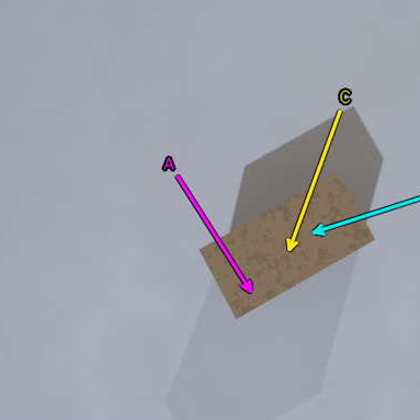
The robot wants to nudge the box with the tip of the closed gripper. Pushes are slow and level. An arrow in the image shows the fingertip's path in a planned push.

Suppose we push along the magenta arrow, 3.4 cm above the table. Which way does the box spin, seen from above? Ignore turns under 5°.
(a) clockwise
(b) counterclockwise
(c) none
b
